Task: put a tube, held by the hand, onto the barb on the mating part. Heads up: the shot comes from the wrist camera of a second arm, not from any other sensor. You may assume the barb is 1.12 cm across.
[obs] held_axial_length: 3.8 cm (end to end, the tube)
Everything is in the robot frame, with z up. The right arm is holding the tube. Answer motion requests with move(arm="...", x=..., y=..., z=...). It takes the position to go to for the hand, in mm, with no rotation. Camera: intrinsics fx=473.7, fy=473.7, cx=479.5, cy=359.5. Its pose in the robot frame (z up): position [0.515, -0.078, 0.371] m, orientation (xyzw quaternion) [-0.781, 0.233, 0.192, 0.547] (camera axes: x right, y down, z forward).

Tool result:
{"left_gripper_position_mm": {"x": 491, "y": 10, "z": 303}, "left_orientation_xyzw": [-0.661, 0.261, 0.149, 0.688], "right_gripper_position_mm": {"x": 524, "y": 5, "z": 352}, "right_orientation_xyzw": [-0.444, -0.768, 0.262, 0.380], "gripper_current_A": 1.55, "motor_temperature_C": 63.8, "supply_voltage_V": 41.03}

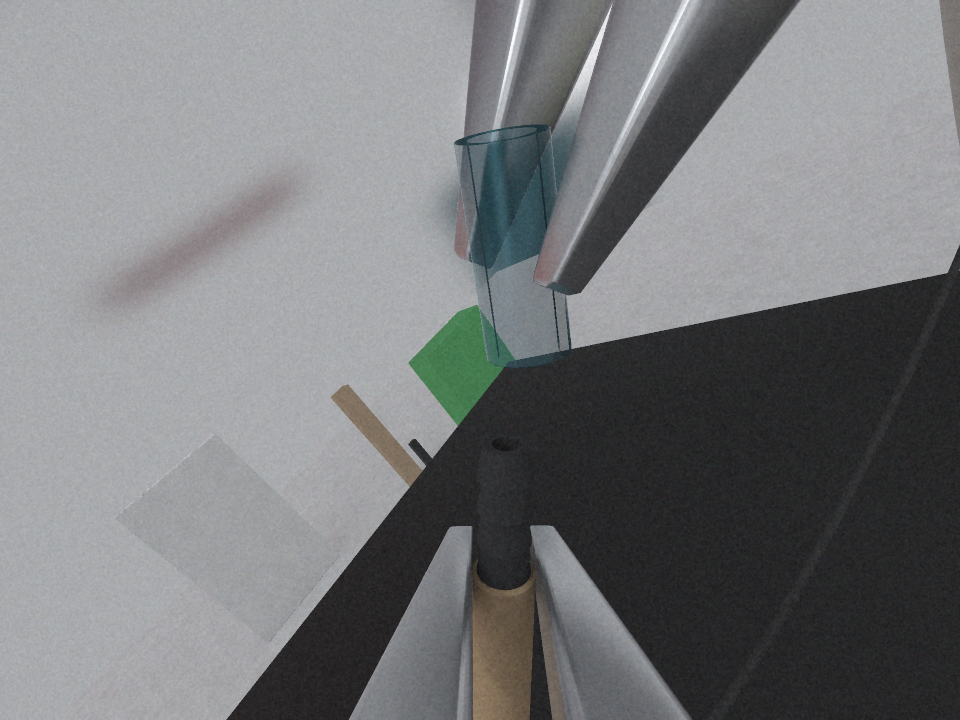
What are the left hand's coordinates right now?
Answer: {"x": 491, "y": 10, "z": 303}
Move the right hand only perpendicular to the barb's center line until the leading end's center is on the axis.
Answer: move(arm="right", x=520, y=1, z=355)
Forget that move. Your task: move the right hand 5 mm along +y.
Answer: move(arm="right", x=524, y=10, z=352)
